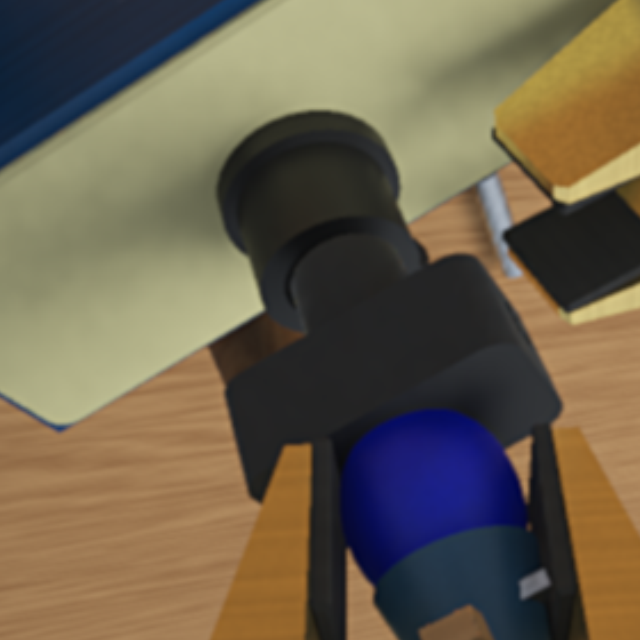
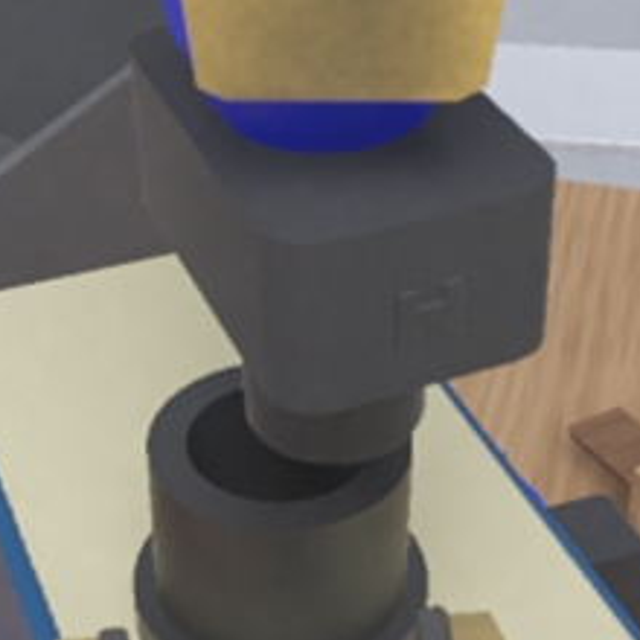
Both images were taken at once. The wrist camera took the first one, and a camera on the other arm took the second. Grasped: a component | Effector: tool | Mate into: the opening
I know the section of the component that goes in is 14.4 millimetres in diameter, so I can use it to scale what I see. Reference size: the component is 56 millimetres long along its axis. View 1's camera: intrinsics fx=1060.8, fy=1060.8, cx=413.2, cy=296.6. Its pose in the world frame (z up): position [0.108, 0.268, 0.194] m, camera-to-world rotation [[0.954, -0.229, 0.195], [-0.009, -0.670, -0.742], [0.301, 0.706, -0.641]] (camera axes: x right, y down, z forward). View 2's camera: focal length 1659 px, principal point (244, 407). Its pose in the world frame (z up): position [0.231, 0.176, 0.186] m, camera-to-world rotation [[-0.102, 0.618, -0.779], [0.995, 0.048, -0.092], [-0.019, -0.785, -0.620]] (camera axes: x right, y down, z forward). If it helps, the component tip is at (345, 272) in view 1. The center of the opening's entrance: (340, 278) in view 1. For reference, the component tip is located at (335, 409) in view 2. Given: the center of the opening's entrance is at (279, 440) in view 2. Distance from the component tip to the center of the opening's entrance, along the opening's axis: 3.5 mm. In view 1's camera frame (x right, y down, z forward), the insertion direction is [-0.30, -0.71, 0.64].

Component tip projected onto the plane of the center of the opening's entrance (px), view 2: (334, 442)
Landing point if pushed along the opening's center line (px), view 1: (338, 254)
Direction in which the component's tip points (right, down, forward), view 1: [-0.30, -0.73, 0.61]
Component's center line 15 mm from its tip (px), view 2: (331, 250)

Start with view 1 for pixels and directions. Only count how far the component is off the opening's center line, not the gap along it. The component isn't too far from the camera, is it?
No, it isn't.

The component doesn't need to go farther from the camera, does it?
Yes, it does.
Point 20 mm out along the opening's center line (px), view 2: (277, 231)

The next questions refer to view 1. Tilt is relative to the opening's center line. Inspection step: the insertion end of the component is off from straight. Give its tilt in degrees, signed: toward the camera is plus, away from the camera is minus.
2.0°
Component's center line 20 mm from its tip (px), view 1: (391, 397)

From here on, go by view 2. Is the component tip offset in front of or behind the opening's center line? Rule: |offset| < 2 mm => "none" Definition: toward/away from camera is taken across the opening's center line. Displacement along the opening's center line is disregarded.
none

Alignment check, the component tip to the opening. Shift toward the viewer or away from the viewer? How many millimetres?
0.3 mm away
